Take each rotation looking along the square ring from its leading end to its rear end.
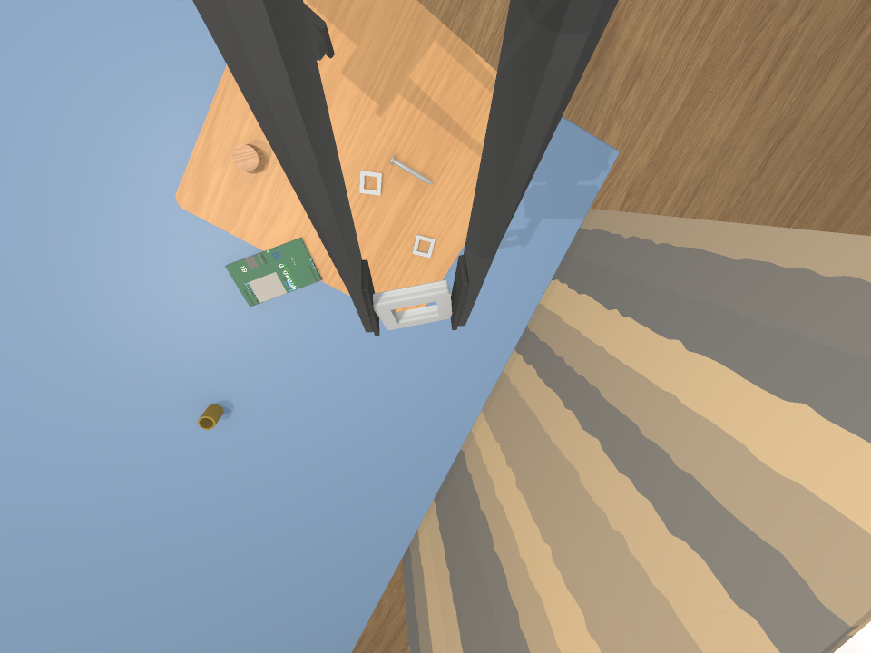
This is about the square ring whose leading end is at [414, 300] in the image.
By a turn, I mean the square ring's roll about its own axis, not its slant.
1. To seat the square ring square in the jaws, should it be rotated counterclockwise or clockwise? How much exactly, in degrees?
Counterclockwise, 8°
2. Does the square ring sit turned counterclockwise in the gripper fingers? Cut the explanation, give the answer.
No
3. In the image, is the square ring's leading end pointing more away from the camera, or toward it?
Away
